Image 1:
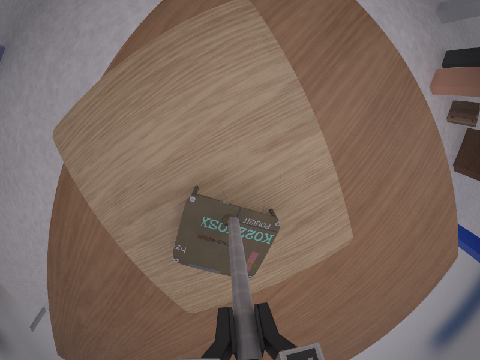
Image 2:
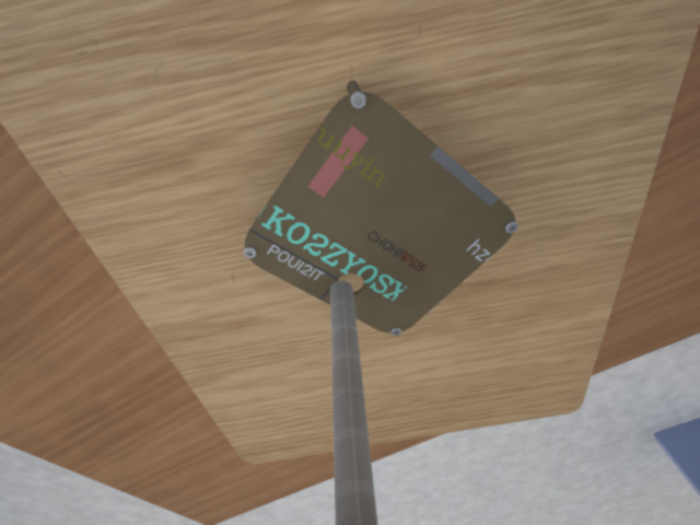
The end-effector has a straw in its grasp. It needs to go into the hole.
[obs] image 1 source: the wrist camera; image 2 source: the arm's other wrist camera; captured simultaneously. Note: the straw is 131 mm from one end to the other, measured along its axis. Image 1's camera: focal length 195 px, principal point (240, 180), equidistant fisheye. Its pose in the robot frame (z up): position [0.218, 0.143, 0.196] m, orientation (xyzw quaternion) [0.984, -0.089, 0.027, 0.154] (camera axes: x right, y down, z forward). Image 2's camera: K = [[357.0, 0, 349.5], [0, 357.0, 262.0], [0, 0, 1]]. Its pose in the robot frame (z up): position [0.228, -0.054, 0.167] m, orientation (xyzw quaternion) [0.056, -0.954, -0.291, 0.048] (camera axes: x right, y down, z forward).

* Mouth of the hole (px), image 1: (228, 220)
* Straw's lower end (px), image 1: (233, 221)
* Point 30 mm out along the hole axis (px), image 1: (229, 237)
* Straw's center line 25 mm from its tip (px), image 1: (235, 236)
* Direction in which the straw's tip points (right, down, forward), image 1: [-0.08, -0.30, 0.95]
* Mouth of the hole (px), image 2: (350, 284)
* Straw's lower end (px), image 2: (341, 289)
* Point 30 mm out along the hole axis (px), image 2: (354, 328)
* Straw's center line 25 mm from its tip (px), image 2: (344, 327)
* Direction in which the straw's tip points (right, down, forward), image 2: [-0.06, -0.56, 0.83]
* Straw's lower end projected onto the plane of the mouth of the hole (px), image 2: (341, 284)
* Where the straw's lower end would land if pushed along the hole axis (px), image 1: (233, 219)

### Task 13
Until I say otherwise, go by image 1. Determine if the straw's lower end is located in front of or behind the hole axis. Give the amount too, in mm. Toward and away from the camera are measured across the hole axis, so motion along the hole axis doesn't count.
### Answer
In front, 0.5 mm

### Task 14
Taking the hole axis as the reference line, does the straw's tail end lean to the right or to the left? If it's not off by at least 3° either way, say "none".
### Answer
none
